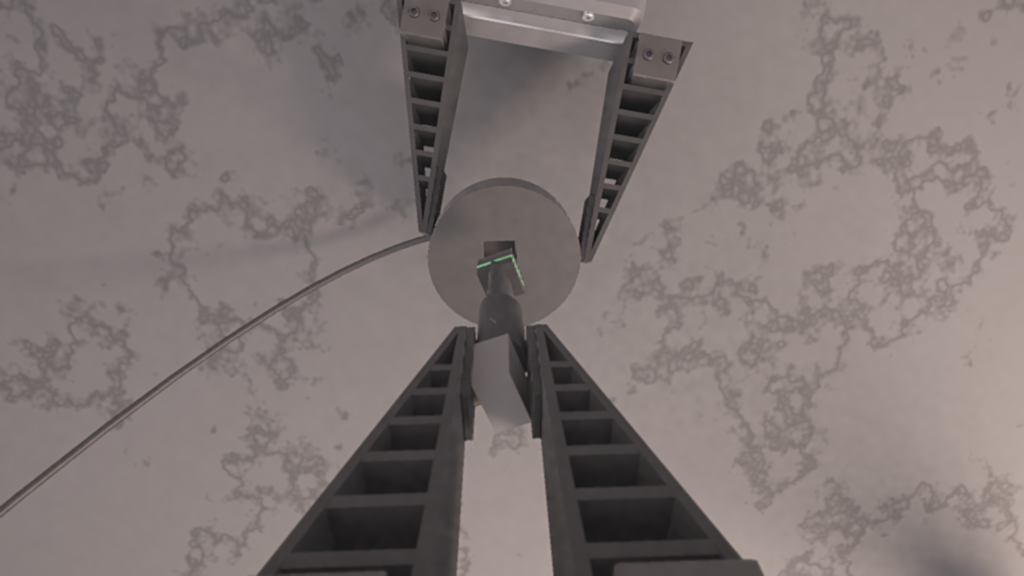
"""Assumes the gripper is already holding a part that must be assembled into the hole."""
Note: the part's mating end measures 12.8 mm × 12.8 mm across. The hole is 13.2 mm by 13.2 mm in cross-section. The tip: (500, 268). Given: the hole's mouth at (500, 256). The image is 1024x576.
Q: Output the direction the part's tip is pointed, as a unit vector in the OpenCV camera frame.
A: [-0.03, -0.46, 0.89]
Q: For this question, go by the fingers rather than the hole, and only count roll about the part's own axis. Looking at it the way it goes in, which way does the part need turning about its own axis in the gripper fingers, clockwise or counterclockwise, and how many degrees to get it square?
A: 19° clockwise
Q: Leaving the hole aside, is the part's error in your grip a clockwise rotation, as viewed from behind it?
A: No
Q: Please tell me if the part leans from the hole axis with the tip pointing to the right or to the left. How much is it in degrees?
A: 0 degrees
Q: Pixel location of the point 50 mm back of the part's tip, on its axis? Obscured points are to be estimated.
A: (501, 345)
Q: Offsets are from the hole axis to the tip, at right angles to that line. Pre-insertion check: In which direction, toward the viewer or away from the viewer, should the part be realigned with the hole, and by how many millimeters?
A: Away from the viewer, 3.3 mm
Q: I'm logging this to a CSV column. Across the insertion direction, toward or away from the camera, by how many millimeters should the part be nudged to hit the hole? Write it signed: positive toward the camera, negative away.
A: -3.3
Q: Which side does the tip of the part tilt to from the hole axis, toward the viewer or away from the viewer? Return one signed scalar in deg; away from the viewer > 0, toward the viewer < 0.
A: -3
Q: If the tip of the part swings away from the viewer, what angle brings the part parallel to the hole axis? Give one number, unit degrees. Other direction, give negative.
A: +3
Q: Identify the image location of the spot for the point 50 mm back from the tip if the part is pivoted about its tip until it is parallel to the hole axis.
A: (502, 336)
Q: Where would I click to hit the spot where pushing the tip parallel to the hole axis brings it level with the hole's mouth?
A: (500, 248)
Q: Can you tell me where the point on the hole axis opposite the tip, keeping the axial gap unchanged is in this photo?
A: (500, 276)
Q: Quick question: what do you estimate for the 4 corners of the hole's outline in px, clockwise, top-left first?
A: (483, 242), (515, 240), (516, 270), (485, 272)
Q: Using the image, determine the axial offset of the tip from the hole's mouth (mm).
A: 21.4 mm
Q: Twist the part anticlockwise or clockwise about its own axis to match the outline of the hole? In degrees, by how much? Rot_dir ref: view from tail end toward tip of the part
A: clockwise, 18 degrees
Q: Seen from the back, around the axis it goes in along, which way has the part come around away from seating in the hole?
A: Counterclockwise
